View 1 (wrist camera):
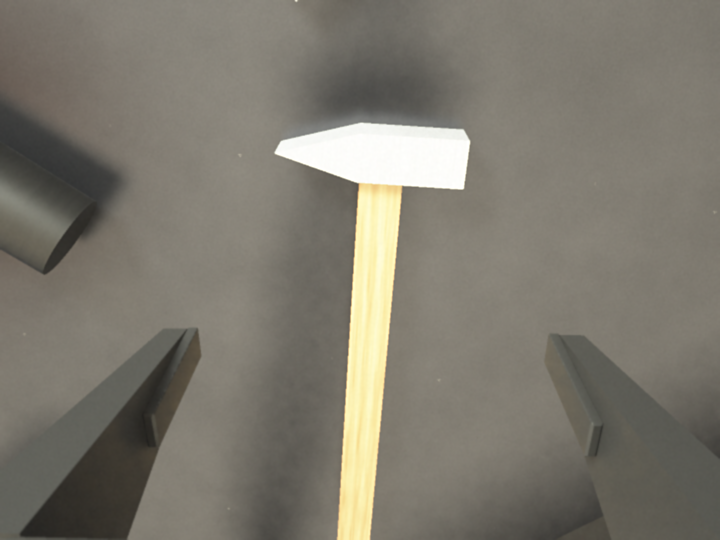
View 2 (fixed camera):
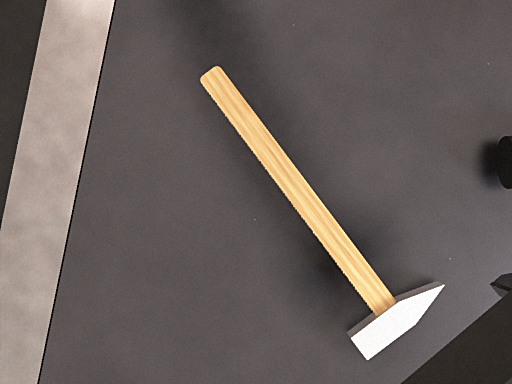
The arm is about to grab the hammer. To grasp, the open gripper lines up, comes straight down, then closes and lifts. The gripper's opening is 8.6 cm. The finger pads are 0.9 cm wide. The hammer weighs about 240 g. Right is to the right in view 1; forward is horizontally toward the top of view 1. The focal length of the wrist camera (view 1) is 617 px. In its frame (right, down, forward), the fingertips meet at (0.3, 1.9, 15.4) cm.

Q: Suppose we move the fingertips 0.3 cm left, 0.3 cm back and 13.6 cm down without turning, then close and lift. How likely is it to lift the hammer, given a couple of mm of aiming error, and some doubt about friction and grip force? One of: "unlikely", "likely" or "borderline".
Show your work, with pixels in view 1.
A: Open fingertips: (273, 185) and (464, 187)
Their height above the table: 0.3 cm
Way in: clear.
The fingers overlap it by 1.2 cm from their tips.
Width at the pads: 1.7 cm
Once gripped, the pads press on it head-on.
Weight: about 240 g
Center of mass: (384, 195), 0.2 cm horizontally from the middle of where it's gripped
The pads can hold that.
Answer: likely

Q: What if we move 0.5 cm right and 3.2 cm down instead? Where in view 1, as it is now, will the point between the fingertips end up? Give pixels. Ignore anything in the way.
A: (389, 285)

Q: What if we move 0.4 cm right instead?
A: (388, 344)
